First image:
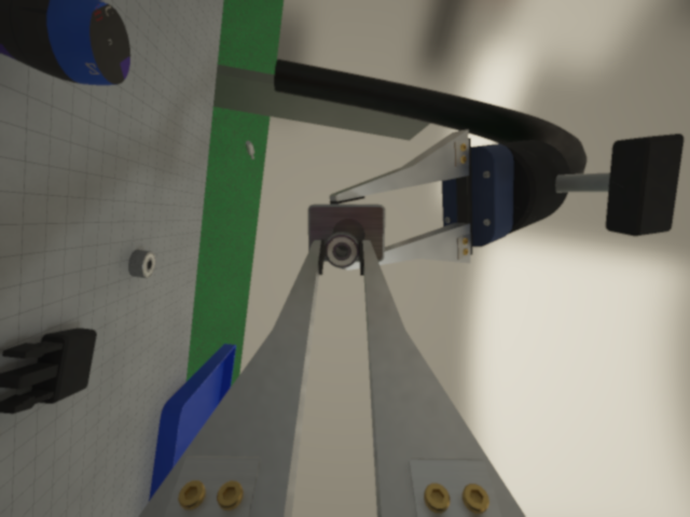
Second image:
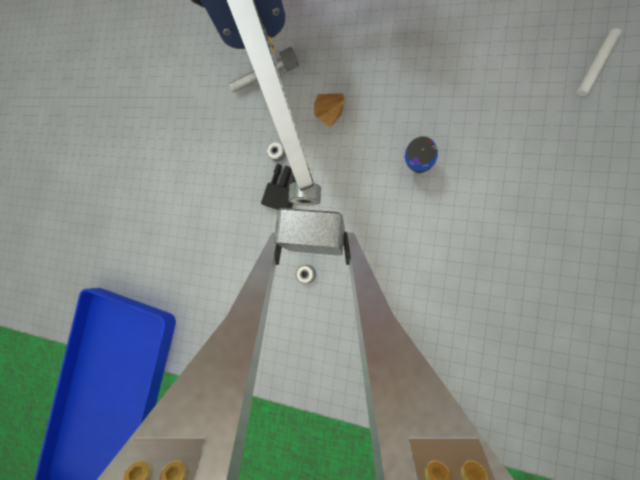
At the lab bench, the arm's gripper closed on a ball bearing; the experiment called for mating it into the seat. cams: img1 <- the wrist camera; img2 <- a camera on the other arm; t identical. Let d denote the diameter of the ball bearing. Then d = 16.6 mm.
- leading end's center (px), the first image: (342, 248)
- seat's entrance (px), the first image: (348, 235)
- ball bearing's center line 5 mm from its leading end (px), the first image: (341, 250)
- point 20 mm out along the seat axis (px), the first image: (348, 239)
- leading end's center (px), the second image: (304, 201)
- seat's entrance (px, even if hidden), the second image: (313, 218)
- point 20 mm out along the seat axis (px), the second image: (316, 179)
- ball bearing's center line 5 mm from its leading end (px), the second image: (305, 192)
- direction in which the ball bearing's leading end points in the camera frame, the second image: [-0.06, 0.99, -0.12]
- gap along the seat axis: 9.0 mm
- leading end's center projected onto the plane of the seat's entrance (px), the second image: (302, 218)
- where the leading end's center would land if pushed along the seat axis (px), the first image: (342, 246)
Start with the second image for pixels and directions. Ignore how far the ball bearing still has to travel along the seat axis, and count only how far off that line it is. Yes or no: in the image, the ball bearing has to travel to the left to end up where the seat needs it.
No
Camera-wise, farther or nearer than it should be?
Farther
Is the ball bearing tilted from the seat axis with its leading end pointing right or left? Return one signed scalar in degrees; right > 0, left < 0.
2
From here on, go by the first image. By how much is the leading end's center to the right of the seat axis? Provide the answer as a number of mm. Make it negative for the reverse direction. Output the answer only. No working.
-3.1
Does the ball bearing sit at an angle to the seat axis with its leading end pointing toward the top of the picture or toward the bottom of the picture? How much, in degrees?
2° up
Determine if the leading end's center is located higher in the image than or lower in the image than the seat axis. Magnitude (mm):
5.8 mm lower
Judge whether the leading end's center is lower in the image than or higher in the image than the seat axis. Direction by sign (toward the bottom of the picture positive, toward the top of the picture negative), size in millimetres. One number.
5.8
